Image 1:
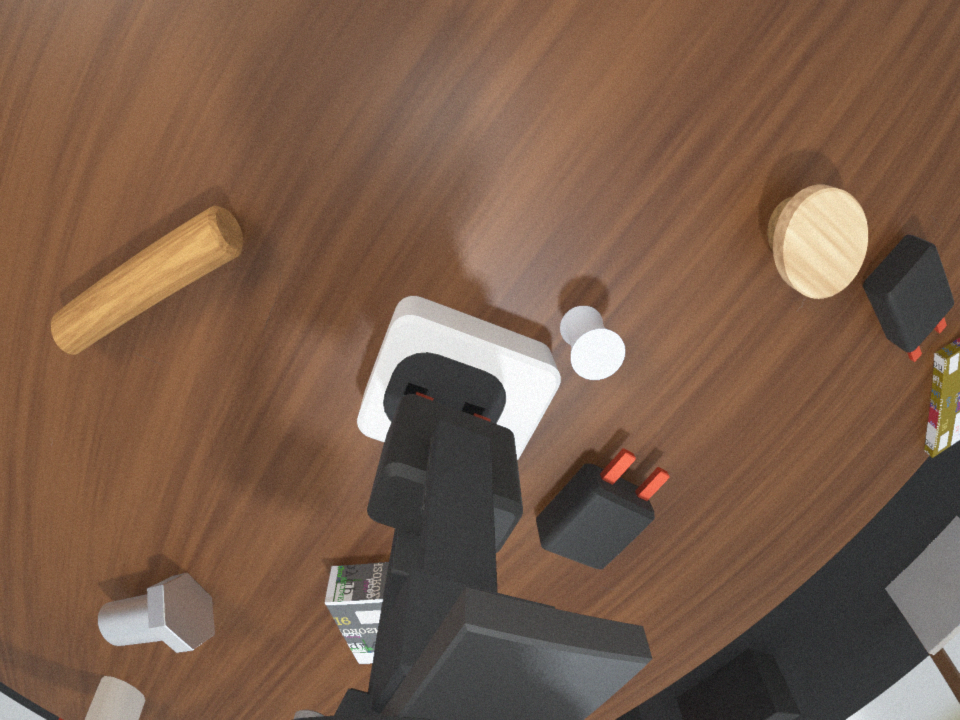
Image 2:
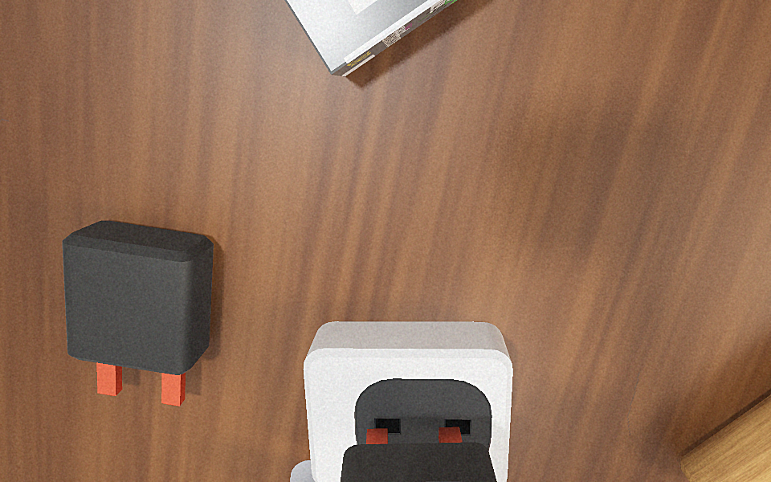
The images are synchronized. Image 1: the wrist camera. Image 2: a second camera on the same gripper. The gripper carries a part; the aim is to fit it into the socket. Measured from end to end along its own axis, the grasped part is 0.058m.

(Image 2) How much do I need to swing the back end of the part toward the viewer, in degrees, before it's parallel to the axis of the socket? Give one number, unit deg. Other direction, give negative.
1
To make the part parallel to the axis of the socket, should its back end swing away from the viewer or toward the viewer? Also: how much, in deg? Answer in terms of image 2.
toward, 1°
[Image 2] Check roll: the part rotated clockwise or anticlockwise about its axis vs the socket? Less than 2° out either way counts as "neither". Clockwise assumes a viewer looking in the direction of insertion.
neither
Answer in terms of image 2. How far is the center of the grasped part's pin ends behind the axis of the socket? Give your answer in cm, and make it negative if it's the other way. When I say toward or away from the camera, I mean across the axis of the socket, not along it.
-0.01
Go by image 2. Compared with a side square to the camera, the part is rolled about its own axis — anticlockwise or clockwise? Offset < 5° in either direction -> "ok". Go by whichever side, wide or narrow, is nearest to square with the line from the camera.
ok
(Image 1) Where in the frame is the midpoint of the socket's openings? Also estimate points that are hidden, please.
(444, 402)
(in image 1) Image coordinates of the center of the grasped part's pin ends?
(452, 409)
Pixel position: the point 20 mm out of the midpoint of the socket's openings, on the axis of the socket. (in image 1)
(444, 433)
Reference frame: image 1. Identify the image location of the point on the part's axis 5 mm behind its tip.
(451, 416)
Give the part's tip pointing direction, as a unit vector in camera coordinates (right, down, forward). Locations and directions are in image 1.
[-0.01, -0.41, 0.91]
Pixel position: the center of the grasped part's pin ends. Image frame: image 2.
(413, 432)
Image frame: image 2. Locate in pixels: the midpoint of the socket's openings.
(422, 427)
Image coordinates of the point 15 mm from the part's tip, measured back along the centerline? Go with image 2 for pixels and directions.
(415, 466)
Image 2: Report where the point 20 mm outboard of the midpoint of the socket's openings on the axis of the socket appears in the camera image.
(423, 472)
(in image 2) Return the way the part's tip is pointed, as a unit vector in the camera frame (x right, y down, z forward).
[0.00, -0.30, 0.95]
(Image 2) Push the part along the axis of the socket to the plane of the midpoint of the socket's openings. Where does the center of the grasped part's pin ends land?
(413, 426)
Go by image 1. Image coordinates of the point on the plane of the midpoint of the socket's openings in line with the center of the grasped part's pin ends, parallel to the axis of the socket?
(451, 405)
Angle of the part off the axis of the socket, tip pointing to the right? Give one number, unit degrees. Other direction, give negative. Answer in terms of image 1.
3
